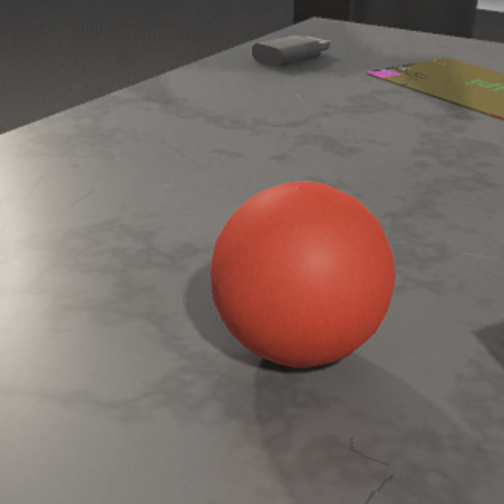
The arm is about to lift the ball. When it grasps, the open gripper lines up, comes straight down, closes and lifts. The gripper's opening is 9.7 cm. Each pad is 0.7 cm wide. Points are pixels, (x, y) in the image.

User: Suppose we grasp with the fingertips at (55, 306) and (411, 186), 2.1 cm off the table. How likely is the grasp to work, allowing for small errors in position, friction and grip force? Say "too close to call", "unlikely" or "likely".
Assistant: too close to call
